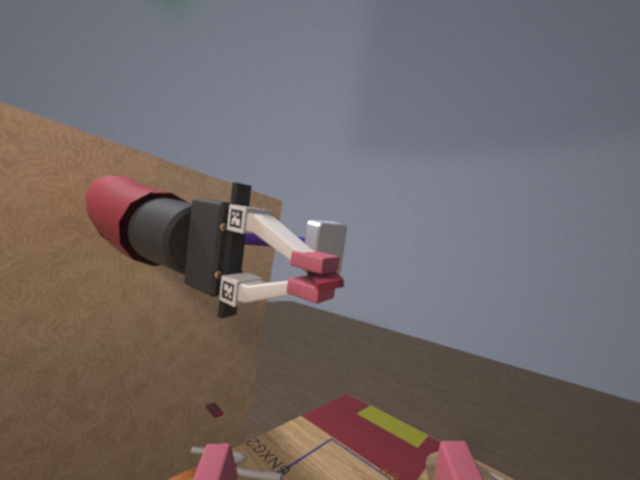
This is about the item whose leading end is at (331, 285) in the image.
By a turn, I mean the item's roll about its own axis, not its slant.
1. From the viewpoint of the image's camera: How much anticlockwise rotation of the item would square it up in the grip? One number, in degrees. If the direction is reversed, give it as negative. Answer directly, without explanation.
-15
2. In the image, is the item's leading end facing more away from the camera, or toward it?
Toward
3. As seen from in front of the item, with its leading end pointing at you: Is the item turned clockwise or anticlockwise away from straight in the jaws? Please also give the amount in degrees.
15° anticlockwise
